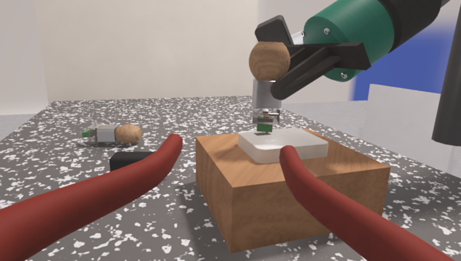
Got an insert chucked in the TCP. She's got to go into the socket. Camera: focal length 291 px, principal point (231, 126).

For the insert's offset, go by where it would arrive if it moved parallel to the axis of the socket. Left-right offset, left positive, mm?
-1 mm
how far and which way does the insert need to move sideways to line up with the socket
1 mm left
